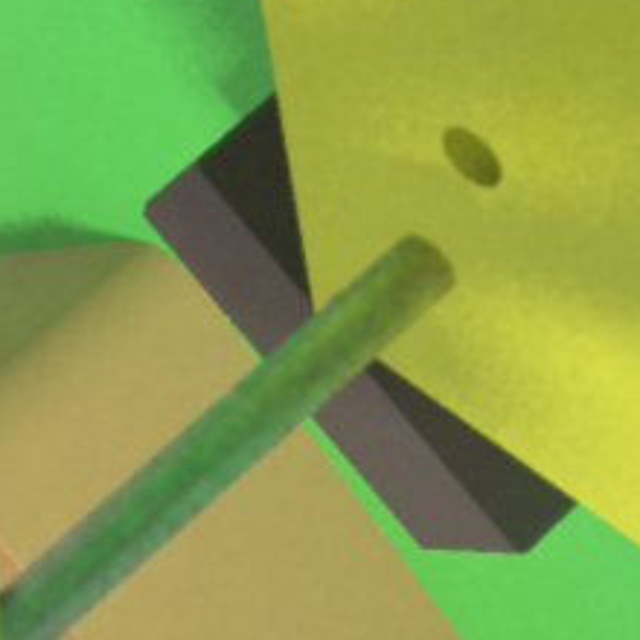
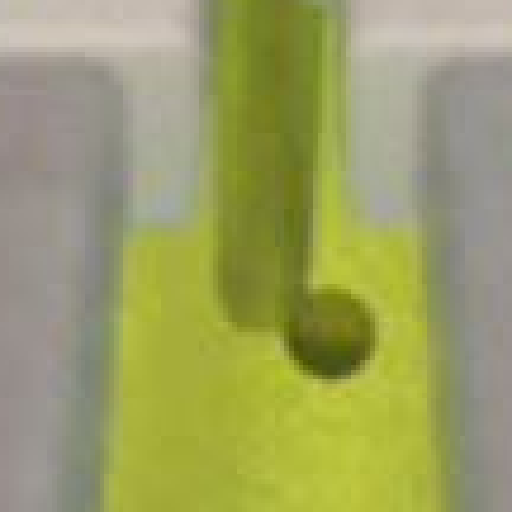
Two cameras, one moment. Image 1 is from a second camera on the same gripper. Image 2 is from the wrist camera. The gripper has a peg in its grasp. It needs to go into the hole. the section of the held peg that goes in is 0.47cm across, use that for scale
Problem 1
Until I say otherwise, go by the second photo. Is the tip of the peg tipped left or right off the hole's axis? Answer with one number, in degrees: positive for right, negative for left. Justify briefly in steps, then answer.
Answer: Tip at [262, 289]
30 mm back along its center line: [269, 16]
If it were straight, that would be at [264, 18]
The difference has a component of 5.4 px right
At about 23.93 px/mm, that's 5.4 / 23.93 = 0.2 mm
Its back end leans asin(0.2 / 30) = 0° that way
Final answer: 0
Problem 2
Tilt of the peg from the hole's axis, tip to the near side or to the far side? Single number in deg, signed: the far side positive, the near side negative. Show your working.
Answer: If it were straight, the peg would be seen about 21° from end-on
It's seen about 21° from end-on
Its back end leans 21 - 21 = 0°
Final answer: 0
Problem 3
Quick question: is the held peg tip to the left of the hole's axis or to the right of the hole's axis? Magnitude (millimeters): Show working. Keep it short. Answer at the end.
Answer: Tip at [262, 289], hole at [330, 333]
Gap along the axis ≈ 6.5 mm
Pushed straight in, it lands at [262, 334]
Its miss has a component of 67.7 px left
Scale that way ≈ 18.6 px/mm
Offset = 67.7 / 18.6 = 3.6 mm
Final answer: Left, 3.6 mm
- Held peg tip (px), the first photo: [428, 262]
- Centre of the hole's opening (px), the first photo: [471, 157]
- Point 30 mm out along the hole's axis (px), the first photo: [140, 451]
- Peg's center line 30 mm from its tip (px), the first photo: [94, 557]
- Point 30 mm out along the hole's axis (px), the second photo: [346, 85]
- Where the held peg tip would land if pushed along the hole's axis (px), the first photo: [496, 201]
